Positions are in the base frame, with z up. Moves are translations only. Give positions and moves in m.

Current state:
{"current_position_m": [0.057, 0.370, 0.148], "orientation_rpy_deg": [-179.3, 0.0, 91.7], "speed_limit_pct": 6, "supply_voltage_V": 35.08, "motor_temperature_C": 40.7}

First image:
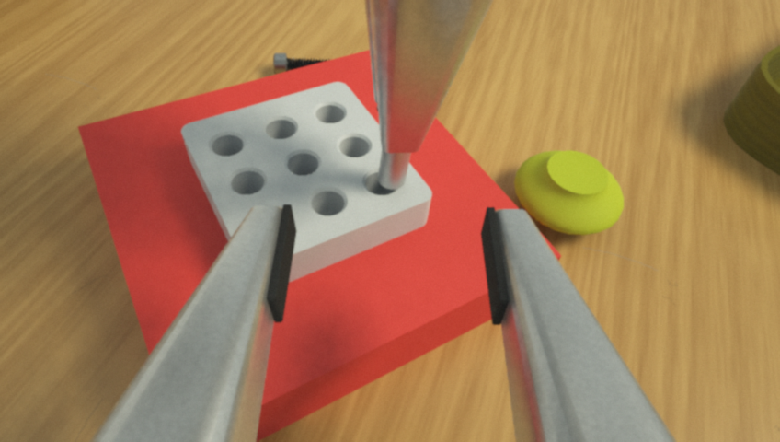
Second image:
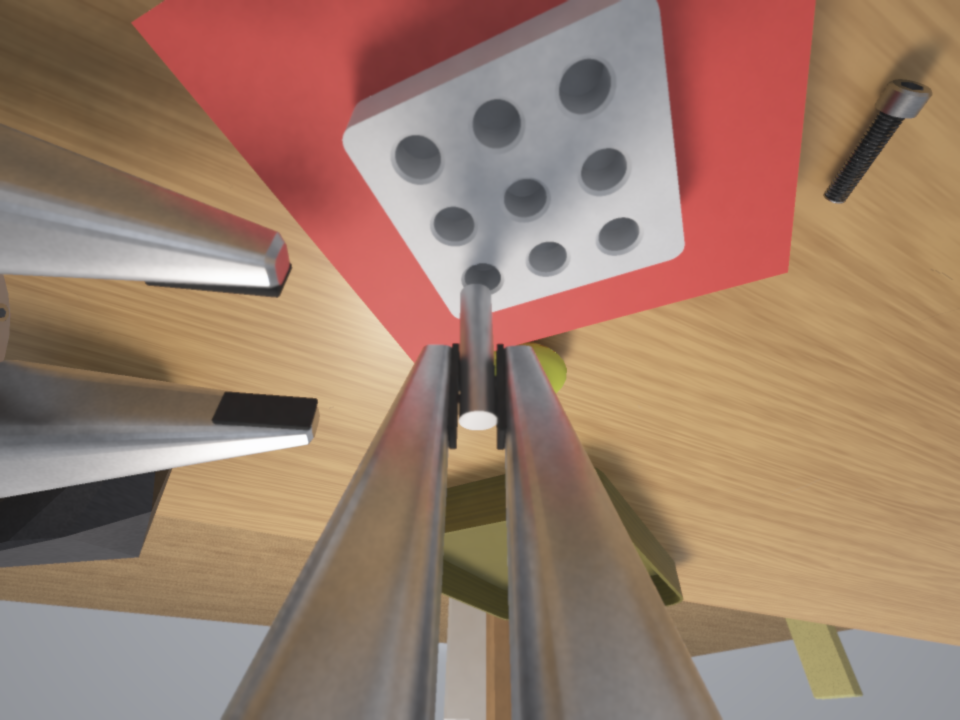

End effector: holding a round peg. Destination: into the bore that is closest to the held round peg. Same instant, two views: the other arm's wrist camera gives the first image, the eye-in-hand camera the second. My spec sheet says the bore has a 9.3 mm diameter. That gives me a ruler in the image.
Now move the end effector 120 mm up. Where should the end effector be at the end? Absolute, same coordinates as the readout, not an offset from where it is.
[0.057, 0.370, 0.268]
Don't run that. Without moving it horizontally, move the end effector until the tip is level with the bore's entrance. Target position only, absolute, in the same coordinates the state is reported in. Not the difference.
[0.057, 0.370, 0.145]
